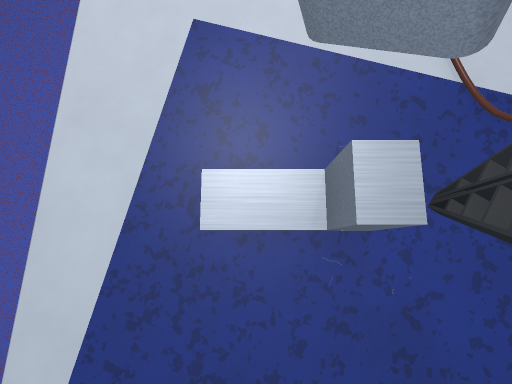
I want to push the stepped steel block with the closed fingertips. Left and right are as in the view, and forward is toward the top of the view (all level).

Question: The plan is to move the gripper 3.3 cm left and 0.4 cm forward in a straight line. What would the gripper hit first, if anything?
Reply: The stepped steel block
